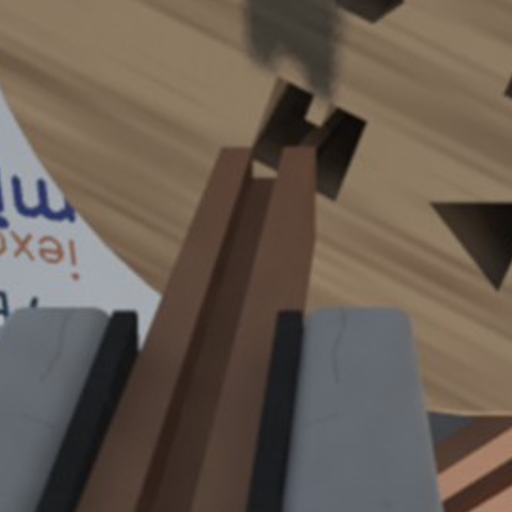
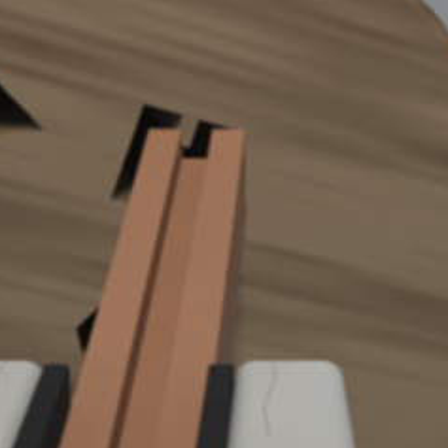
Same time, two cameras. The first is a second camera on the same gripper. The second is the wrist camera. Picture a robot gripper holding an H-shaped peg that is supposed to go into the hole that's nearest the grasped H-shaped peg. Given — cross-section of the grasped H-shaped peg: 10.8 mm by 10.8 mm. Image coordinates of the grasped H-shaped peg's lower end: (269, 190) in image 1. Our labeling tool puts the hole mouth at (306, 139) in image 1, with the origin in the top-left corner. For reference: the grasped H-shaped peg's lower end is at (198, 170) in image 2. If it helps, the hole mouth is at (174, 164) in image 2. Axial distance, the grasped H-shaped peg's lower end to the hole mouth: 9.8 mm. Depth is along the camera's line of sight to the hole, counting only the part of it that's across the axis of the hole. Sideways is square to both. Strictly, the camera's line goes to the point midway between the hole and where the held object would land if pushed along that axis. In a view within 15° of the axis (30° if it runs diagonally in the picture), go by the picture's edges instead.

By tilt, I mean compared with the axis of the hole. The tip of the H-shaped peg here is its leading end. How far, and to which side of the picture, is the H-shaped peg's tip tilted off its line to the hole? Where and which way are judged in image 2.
18° to the right
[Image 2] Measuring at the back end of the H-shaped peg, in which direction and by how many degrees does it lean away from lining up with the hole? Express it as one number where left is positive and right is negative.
+18°
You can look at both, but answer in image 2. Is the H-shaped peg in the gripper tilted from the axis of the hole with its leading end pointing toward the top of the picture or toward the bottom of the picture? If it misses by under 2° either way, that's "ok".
up
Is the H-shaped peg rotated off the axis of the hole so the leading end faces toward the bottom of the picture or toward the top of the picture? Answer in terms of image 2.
up
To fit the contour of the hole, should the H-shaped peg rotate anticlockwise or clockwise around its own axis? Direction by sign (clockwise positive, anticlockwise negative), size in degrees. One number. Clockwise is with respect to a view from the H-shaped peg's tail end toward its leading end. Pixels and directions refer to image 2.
22
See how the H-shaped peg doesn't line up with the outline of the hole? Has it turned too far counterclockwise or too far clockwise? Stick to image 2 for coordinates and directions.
counterclockwise
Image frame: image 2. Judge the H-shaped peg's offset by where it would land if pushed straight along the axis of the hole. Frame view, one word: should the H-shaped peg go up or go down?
down
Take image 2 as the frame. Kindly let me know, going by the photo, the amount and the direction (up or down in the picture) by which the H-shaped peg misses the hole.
Up, 2 mm
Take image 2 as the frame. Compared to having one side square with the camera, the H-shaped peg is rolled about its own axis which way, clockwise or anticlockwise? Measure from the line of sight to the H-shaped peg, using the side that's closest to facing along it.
anticlockwise
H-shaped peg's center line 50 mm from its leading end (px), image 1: (215, 397)
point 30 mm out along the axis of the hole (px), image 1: (198, 264)
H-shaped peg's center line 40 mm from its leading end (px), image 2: (160, 375)
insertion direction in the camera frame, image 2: [-0.31, -0.16, 0.94]
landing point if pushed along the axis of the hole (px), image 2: (180, 147)
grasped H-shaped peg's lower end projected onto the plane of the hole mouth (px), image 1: (300, 153)
